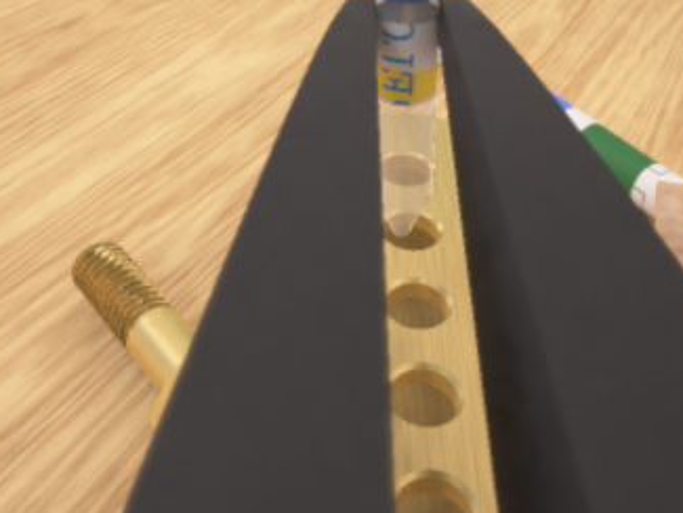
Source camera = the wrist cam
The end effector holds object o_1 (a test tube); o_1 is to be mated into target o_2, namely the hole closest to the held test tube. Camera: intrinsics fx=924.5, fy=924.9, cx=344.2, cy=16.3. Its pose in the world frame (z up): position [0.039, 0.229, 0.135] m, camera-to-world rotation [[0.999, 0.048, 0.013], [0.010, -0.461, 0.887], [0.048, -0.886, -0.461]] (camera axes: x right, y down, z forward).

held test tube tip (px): (400, 232)
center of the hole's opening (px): (416, 302)
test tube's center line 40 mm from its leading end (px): (406, 25)
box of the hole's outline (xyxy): [385, 279, 448, 326]
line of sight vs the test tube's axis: 53°
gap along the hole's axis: 11 mm
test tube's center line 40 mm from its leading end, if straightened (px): (420, 31)
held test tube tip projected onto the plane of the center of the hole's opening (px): (396, 281)
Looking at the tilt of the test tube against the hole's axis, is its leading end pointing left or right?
right
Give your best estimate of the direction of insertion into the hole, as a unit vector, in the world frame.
[0.00, 0.00, -1.00]
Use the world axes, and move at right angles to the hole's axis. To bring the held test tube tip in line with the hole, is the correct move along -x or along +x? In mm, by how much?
+x, 3 mm
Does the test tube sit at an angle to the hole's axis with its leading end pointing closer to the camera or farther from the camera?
closer
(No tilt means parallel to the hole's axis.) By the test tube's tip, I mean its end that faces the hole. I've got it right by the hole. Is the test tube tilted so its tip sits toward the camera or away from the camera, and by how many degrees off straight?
Tip toward the camera, 3°
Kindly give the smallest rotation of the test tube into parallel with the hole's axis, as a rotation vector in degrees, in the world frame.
[3, 3, 0]
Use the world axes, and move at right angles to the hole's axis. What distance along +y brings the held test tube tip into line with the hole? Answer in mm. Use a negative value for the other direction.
-5
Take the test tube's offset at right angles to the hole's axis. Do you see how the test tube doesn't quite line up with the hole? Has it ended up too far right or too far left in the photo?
It's ended up too far left.
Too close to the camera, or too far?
Too far.
